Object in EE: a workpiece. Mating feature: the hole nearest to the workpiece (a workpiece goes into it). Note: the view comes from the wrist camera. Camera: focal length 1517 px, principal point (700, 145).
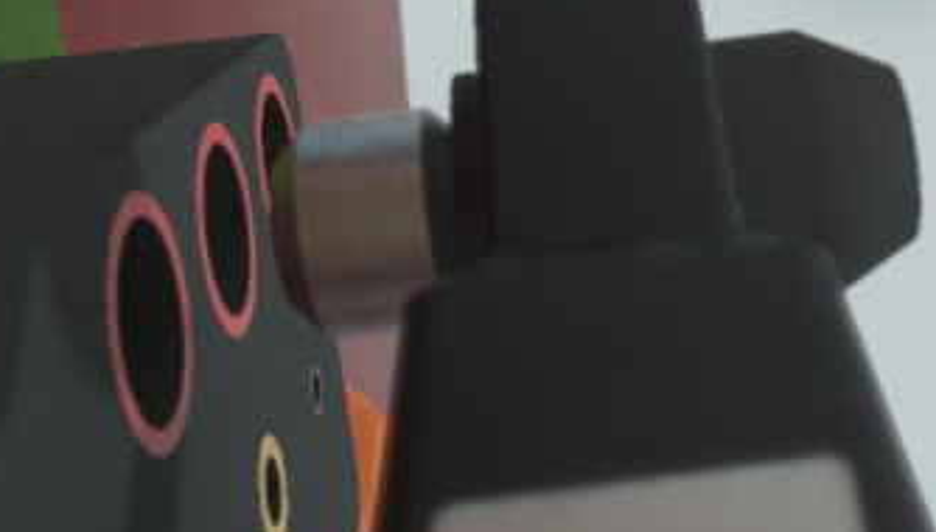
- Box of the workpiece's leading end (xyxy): [268, 159, 309, 311]
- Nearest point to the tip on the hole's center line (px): (312, 303)
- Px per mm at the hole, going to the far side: 3.9
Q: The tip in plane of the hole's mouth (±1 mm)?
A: No
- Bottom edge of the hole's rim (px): (162, 430)
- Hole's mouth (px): (152, 322)
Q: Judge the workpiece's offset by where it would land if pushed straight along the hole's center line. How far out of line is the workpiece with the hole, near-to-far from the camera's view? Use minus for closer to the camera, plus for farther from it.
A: -6 mm
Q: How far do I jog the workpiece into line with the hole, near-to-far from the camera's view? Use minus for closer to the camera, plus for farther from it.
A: +6 mm
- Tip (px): (290, 234)
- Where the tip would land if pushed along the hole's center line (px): (122, 254)
